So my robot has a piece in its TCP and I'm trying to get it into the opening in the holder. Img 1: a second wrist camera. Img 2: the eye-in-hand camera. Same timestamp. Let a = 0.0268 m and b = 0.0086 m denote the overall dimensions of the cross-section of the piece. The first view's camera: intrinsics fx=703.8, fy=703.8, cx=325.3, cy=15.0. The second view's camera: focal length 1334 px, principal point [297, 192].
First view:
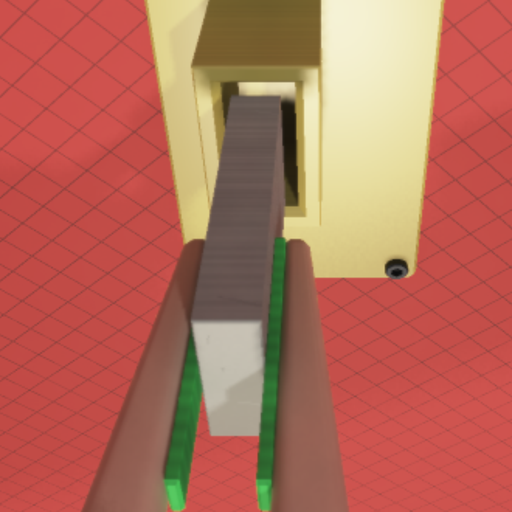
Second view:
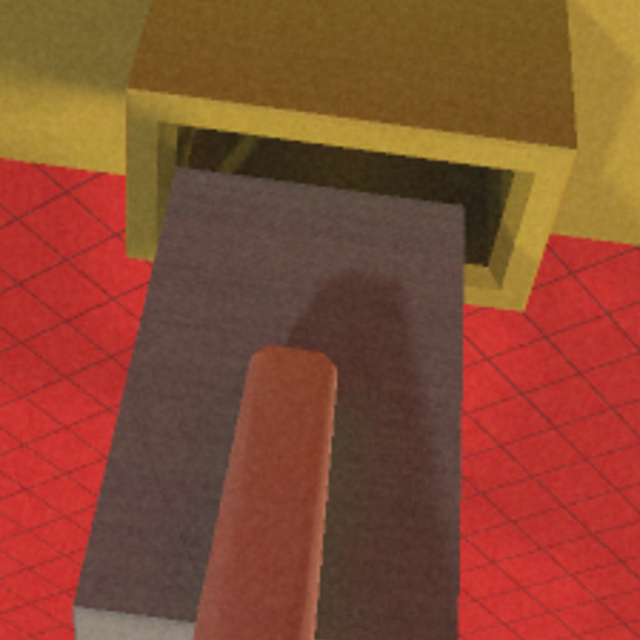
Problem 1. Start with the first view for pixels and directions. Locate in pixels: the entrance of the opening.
[261, 153]
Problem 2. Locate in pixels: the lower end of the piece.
[259, 150]
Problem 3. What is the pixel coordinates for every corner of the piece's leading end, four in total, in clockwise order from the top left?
[231, 94], [280, 94], [285, 201], [241, 201]
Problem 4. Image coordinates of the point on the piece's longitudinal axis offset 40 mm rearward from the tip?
[236, 353]
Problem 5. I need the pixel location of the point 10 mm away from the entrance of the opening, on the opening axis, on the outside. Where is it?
[256, 193]
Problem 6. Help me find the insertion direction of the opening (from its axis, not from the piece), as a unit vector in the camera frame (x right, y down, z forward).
[0.00, -0.53, 0.85]
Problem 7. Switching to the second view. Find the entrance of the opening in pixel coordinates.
[337, 209]
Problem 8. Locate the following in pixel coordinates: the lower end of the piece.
[316, 216]
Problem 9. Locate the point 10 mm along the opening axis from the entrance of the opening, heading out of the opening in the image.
[328, 289]
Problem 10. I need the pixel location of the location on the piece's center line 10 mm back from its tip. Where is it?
[306, 297]
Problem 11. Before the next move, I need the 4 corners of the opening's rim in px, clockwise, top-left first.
[174, 135], [516, 182], [487, 278], [171, 235]
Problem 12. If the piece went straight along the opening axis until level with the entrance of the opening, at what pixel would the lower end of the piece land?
[317, 207]
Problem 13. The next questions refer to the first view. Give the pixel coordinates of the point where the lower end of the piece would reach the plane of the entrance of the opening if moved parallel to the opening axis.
[260, 146]
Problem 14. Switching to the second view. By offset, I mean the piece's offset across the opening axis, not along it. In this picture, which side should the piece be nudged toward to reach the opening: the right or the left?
It should be nudged toward the right.
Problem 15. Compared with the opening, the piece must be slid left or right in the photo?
Right
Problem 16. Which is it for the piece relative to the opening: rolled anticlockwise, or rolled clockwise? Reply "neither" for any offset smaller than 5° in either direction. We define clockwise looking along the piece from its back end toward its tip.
neither
